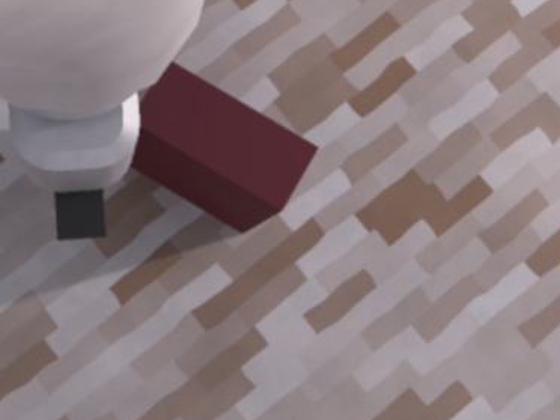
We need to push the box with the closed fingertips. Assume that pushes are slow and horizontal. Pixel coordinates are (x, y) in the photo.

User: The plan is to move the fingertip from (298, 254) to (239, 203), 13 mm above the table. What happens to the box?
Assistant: It slides along with almost no turn.
